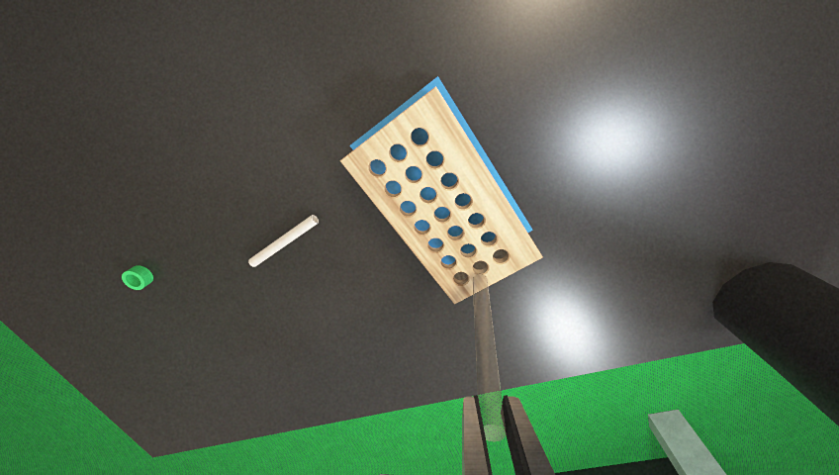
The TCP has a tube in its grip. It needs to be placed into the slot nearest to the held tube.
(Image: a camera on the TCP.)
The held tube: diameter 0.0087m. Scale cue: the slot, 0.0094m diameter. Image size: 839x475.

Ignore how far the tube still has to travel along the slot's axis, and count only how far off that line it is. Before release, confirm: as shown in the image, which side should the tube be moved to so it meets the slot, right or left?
Right
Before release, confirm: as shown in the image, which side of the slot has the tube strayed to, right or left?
Left
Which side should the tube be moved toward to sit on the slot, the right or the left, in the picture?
right
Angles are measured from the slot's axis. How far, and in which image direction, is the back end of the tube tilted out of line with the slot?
4° to the left
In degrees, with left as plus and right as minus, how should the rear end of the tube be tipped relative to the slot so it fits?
-4°
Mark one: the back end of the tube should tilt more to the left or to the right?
right
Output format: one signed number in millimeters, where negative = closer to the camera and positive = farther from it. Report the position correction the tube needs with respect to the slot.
-4
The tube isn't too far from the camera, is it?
Yes, it is.
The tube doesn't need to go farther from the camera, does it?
No, it doesn't.
